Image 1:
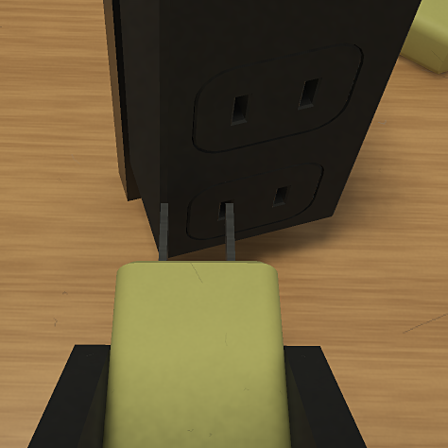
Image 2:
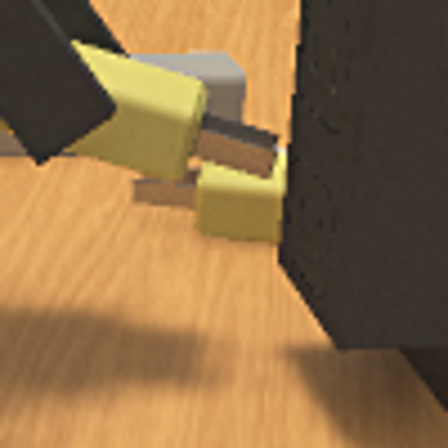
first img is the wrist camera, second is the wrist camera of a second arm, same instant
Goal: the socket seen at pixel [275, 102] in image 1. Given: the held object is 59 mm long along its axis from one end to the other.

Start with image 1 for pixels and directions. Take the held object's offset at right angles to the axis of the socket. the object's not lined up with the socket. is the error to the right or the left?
to the left
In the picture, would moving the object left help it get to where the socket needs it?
No
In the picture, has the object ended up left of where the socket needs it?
Yes
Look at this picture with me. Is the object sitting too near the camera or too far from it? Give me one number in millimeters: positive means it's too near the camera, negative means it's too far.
-20.1 mm
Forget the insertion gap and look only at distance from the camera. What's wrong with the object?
Too far from the camera.
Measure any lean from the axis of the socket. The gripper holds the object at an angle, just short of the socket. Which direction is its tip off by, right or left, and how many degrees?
Right, 12.9 degrees
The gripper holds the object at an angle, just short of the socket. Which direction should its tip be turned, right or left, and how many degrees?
Left, 12.9 degrees
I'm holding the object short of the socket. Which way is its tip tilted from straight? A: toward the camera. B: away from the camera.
B
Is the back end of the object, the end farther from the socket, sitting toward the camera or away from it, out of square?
Toward the camera
